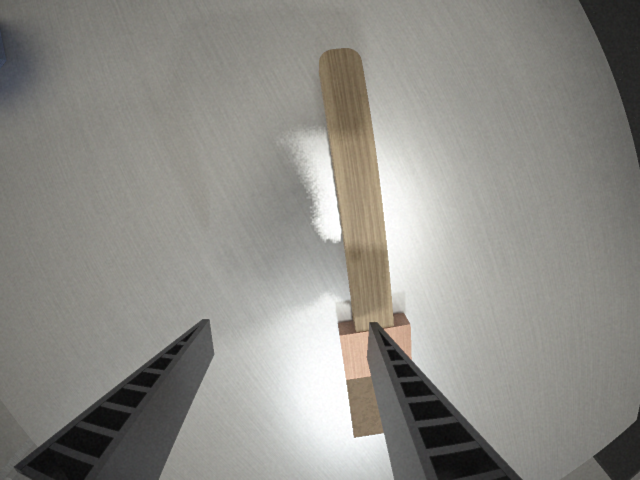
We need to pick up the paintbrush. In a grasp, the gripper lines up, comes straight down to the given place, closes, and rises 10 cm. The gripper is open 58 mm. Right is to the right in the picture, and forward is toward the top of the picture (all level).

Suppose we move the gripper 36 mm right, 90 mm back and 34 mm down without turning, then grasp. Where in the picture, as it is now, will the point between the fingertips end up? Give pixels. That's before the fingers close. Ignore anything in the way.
(361, 438)

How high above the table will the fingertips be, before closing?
8 mm

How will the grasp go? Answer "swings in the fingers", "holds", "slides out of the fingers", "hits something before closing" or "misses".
slides out of the fingers
